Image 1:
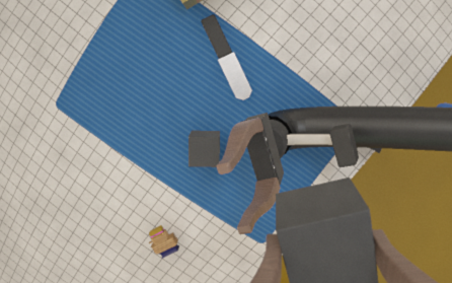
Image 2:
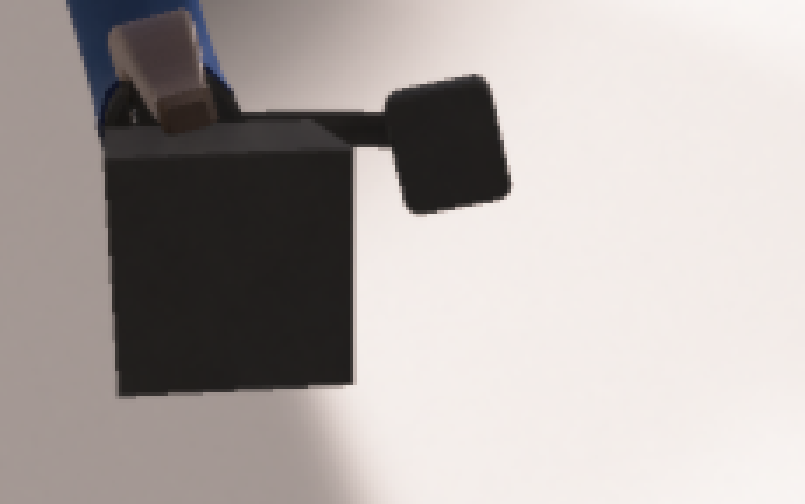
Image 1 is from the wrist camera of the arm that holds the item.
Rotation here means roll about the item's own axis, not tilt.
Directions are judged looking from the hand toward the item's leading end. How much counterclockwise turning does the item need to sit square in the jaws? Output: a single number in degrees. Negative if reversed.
-12
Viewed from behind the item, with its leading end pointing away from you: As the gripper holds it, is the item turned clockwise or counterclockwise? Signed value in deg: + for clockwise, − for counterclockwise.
-12
